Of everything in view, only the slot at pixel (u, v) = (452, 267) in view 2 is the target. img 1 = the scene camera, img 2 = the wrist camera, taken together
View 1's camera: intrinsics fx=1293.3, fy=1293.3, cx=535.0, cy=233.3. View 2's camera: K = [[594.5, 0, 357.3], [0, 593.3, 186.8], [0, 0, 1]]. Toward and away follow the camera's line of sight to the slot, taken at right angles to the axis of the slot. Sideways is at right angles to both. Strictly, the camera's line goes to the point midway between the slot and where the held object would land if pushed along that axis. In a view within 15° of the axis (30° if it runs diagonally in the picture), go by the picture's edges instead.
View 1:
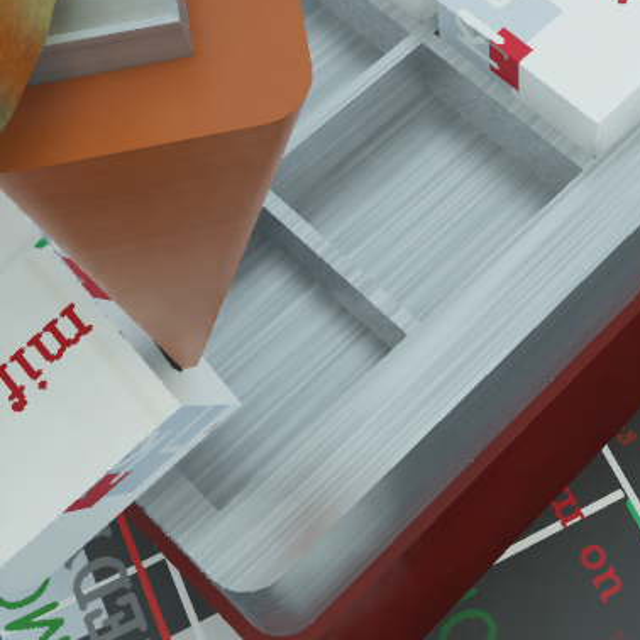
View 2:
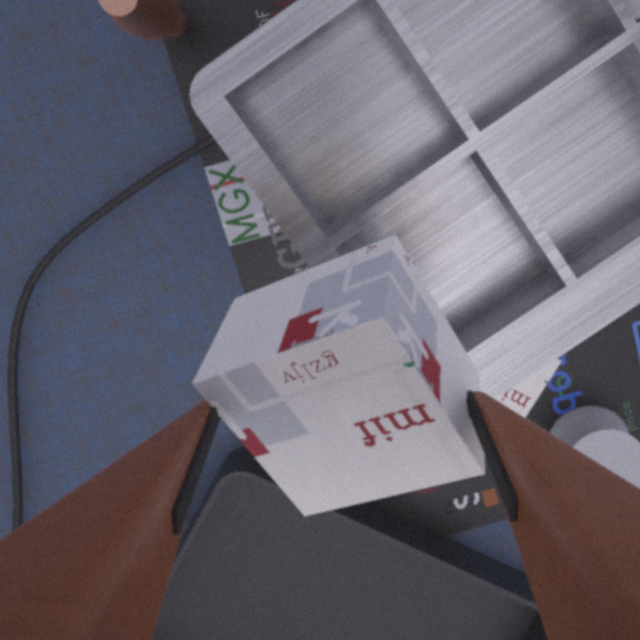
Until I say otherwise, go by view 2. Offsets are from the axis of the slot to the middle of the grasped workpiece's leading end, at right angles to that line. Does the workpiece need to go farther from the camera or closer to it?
Closer to the camera, by 1.7 mm.
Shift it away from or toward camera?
Toward
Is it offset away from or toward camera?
Away
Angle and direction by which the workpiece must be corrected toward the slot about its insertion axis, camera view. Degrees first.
6° counterclockwise
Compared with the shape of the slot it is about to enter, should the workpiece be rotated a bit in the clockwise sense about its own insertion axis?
No
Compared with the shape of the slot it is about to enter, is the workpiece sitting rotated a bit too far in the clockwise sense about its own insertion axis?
Yes
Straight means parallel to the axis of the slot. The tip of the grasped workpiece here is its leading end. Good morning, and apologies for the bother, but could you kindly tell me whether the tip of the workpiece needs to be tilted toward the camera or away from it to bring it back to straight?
Away
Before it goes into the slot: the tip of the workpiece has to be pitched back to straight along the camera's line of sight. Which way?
Away from the lens
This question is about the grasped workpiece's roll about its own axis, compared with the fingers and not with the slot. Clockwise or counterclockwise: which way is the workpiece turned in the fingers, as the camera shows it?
counterclockwise
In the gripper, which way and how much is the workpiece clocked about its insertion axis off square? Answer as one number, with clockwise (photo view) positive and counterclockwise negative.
-29°
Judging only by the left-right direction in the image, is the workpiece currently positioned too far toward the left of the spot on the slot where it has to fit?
Yes
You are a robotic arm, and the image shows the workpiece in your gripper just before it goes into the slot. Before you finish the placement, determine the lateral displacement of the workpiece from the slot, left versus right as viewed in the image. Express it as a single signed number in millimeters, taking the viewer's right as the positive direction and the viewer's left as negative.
-27.3 mm
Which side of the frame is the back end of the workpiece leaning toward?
Left
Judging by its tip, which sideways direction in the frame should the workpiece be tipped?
Left
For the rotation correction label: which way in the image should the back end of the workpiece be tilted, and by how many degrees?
Right, 16°
